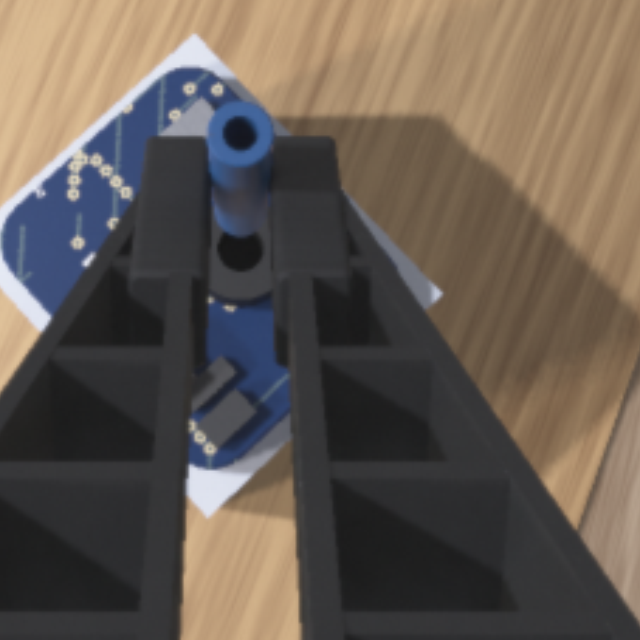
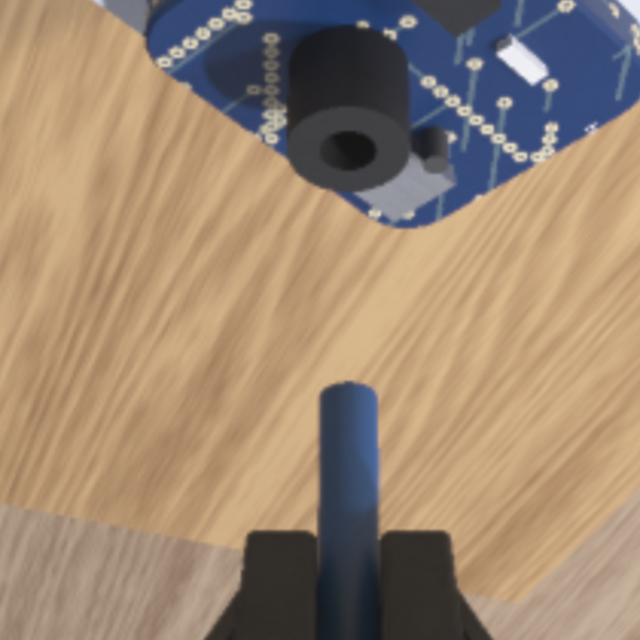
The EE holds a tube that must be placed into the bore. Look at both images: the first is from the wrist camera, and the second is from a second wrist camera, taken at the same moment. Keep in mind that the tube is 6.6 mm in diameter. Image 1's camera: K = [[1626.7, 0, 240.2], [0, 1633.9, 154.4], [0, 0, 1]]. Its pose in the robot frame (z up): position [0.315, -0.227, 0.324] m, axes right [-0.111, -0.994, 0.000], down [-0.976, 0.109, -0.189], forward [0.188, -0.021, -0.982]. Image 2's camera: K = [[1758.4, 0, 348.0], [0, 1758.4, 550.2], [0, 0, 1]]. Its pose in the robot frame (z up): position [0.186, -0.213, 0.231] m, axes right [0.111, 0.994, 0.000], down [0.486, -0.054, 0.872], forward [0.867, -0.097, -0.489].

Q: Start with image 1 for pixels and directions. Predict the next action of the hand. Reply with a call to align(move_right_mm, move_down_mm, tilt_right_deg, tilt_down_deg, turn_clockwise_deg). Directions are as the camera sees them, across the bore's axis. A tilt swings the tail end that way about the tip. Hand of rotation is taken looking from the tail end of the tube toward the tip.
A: align(0.0, 0.0, 0, 0, 0)
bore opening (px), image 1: (240, 248)
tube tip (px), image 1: (240, 210)
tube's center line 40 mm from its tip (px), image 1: (240, 149)
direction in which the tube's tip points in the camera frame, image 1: [0.00, 0.19, 0.98]
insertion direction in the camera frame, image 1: [0.00, 0.19, 0.98]
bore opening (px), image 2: (348, 151)
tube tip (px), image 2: (348, 398)
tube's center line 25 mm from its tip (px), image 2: (348, 599)
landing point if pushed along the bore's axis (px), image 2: (348, 151)
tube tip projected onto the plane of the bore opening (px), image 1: (240, 248)
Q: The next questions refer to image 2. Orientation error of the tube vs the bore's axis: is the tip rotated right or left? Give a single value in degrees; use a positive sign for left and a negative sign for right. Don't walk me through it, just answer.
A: 0
